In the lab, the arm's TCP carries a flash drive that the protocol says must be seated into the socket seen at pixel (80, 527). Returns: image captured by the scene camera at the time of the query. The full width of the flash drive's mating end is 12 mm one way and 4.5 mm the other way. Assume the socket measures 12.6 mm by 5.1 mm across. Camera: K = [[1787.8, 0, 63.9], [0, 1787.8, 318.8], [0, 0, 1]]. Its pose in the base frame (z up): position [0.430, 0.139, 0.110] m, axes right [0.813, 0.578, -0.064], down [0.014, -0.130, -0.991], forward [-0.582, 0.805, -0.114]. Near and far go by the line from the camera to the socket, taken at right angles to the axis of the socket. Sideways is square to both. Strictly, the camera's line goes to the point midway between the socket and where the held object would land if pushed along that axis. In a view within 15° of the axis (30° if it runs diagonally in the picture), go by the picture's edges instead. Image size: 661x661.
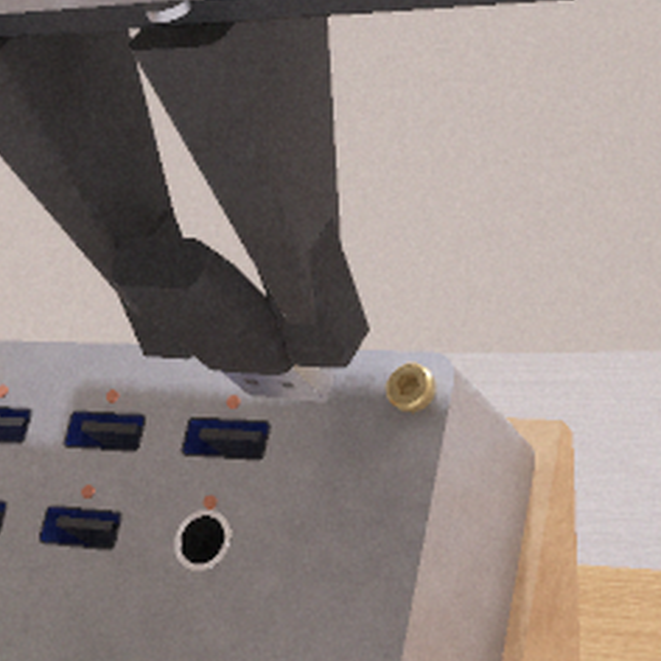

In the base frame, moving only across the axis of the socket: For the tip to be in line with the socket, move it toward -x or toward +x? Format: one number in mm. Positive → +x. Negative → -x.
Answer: -32.4

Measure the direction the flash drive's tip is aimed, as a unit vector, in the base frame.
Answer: [-0.03, 0.86, -0.52]

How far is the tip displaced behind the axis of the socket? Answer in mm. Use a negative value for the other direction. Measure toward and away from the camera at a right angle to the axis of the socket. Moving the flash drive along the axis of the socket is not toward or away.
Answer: -19.7

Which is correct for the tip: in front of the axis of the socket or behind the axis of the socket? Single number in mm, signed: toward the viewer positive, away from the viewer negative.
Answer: 19.7

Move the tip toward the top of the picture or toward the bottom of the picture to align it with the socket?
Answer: down

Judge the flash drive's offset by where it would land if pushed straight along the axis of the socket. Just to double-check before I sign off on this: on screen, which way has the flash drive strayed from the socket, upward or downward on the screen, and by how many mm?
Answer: Upward, 33.1 mm

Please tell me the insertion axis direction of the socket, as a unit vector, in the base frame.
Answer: [0.00, 0.86, -0.52]

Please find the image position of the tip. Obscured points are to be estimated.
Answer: (291, 383)

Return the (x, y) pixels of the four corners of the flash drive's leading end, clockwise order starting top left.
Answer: (255, 365), (335, 371), (328, 402), (247, 396)

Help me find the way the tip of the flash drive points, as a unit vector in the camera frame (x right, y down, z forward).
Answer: [0.50, 0.40, 0.77]

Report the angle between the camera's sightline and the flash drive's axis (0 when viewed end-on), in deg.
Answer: 33

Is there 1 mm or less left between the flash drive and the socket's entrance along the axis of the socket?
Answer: no

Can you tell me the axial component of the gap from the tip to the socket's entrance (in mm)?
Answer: 6.3

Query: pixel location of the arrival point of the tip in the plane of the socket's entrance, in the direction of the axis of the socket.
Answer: (311, 401)

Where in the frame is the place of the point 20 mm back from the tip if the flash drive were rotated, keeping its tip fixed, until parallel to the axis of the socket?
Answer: (222, 324)
